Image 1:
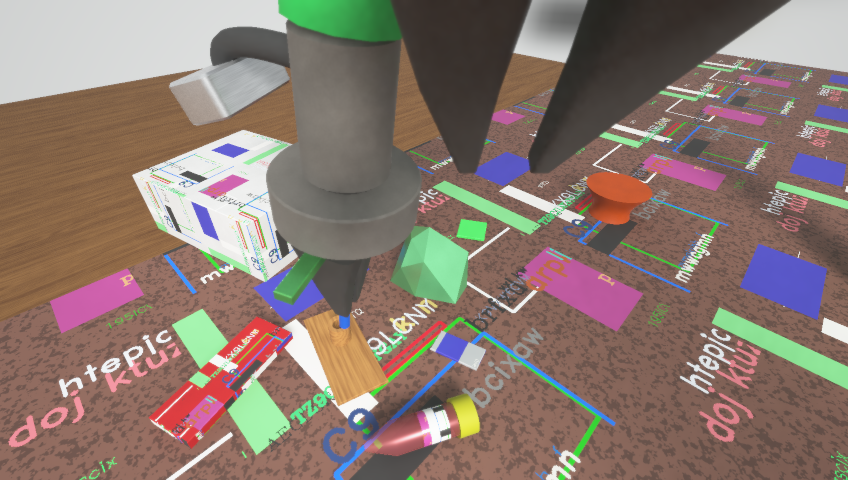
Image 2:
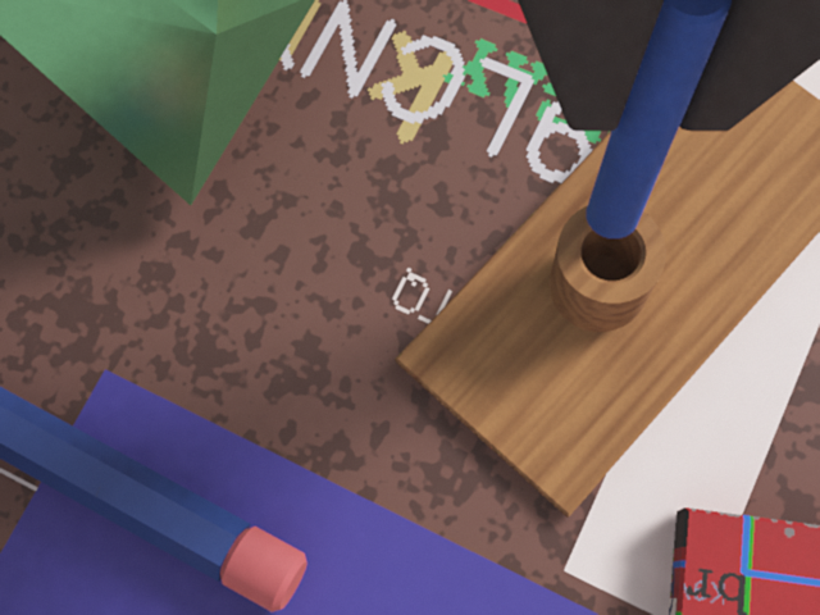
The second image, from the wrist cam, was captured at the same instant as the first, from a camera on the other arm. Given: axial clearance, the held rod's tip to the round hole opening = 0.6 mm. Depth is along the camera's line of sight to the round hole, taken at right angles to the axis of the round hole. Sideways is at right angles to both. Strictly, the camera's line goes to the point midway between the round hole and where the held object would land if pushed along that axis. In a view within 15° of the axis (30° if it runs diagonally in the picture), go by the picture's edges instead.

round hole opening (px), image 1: (338, 323)
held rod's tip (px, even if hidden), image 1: (344, 324)
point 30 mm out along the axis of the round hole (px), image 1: (333, 295)
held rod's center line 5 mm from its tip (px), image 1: (344, 321)
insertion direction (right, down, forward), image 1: [-0.01, 0.79, 0.61]
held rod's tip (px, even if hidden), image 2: (611, 217)
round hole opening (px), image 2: (611, 251)
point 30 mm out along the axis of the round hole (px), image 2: (641, 173)
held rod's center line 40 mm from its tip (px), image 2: (672, 54)
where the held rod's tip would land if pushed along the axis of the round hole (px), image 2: (611, 218)
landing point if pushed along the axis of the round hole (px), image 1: (344, 325)
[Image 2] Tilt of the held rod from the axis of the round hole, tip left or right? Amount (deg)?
0°
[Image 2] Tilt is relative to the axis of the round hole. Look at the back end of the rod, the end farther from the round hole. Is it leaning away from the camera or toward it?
Away
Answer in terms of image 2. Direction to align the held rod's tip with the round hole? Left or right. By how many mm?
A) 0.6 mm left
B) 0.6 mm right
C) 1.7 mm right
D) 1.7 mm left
C
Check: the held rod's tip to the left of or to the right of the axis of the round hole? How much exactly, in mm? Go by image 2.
left, 1.7 mm
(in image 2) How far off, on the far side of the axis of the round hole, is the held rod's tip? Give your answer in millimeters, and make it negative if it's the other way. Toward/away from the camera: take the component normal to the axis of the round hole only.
5.0
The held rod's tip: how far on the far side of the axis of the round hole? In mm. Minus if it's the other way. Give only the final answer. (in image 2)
5.0
